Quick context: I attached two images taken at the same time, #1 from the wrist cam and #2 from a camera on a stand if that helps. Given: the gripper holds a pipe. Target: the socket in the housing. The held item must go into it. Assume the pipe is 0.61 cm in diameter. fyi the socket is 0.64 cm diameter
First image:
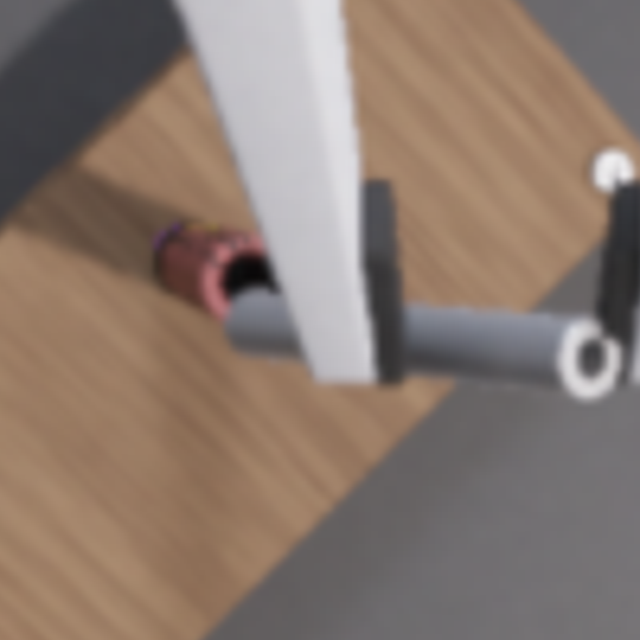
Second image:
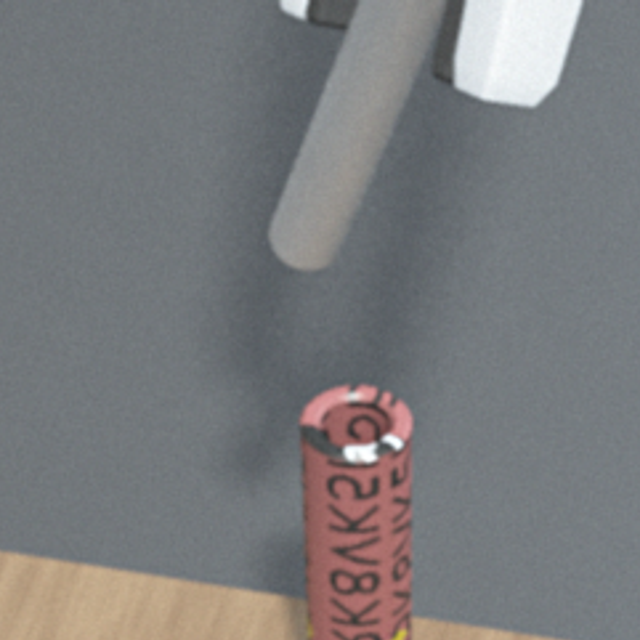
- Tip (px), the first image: (251, 324)
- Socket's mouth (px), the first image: (250, 282)
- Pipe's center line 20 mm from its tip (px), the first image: (386, 338)
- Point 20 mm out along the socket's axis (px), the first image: (286, 295)
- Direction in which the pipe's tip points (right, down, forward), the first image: [-0.66, -0.09, 0.75]
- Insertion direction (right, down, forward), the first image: [-0.27, -0.12, 0.95]
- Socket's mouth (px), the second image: (355, 420)
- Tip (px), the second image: (305, 237)
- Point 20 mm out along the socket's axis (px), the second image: (352, 239)
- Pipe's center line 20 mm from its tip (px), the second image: (359, 108)
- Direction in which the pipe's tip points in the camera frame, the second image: [-0.22, 0.35, 0.91]
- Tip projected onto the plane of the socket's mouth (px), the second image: (310, 411)
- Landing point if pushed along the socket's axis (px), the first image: (220, 309)
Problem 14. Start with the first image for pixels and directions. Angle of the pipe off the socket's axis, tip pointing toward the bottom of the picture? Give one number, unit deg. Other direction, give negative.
0
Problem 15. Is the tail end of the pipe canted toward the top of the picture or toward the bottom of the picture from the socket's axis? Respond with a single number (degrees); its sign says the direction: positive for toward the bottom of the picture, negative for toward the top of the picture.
0
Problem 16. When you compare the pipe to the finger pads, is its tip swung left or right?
Left
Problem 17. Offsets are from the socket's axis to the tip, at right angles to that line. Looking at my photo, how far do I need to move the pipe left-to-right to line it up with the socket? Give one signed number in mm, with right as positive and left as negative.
+3.1 mm
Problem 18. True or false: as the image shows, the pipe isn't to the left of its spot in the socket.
False
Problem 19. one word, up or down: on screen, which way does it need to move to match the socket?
up
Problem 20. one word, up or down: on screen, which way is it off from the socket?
down
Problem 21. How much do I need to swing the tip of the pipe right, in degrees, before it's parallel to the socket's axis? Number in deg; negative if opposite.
25
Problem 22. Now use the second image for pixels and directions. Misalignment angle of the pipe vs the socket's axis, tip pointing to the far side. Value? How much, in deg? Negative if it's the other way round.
21
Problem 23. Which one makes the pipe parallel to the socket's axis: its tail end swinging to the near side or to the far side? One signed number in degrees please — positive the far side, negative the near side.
21
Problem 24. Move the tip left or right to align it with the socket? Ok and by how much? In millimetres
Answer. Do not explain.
3.9 mm right
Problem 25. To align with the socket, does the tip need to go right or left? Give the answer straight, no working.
Right
